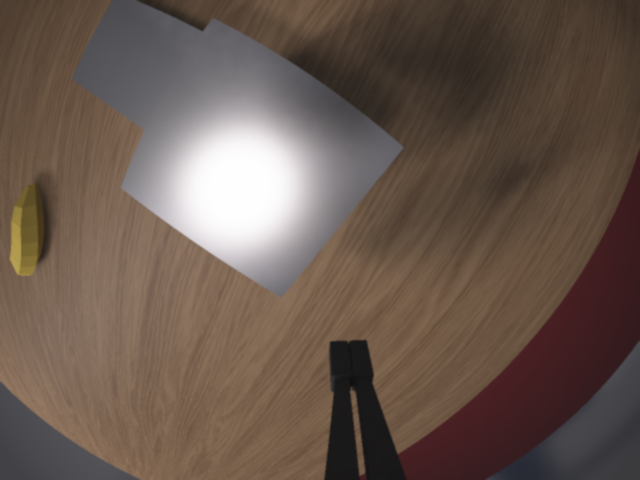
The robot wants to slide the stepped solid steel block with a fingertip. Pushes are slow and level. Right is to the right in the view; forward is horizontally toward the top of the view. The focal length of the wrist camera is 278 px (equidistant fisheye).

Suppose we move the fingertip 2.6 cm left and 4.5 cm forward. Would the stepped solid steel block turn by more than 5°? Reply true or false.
false

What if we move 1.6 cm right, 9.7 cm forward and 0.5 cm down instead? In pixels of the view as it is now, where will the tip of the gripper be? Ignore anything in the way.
[413, 44]

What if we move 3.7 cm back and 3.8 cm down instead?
[337, 347]

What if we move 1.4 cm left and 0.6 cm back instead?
[308, 360]

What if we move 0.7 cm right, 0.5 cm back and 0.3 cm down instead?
[365, 350]

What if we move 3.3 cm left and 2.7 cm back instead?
[264, 392]

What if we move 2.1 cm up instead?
[353, 395]
